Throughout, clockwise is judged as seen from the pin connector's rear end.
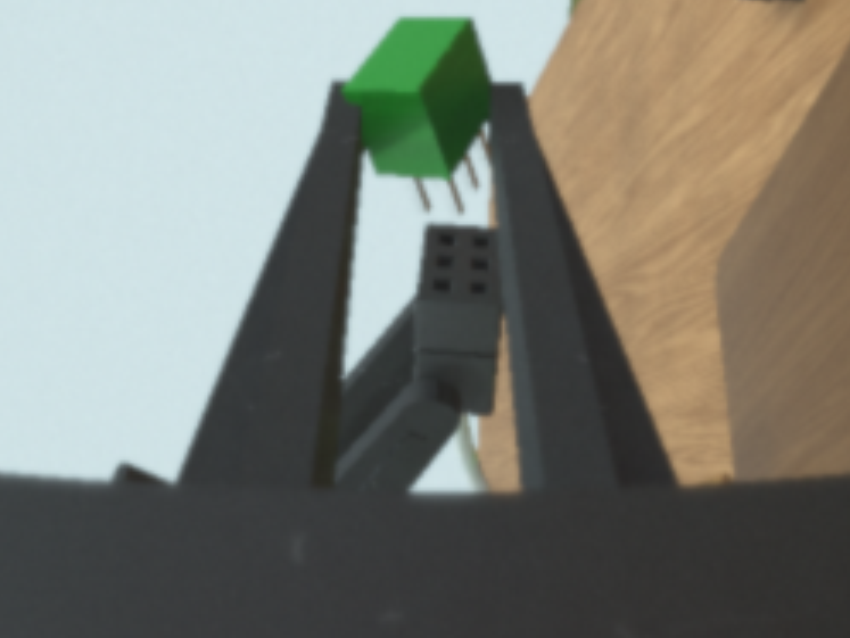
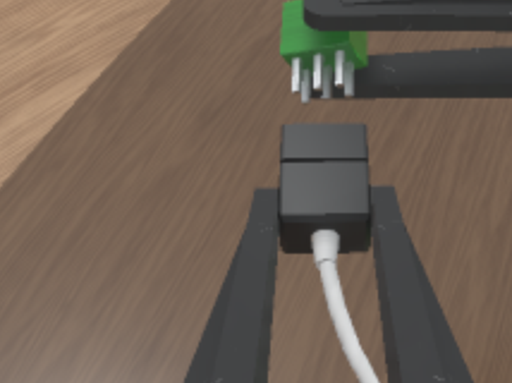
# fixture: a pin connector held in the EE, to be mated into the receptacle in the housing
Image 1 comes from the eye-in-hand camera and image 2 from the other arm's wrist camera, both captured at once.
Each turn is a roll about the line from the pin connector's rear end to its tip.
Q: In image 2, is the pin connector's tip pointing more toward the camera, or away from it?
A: toward

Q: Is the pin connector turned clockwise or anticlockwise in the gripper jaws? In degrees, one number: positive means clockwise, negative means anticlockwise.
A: 26
